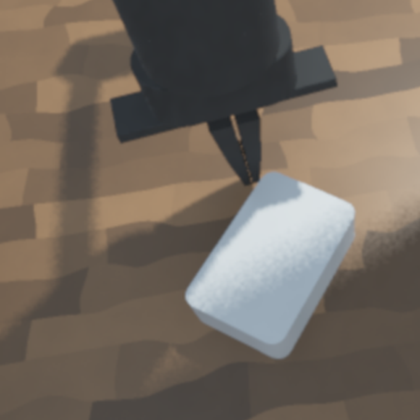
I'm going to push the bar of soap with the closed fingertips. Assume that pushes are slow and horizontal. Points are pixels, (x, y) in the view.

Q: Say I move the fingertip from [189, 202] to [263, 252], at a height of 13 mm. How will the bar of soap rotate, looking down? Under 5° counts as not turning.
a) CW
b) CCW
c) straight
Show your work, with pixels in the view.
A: In the view, it goes mostly right.
The center of mass is at [276, 262].
The push's line passes through the center of mass.
Pushing right, through the center of mass, slides it with almost no turn.
Answer: c
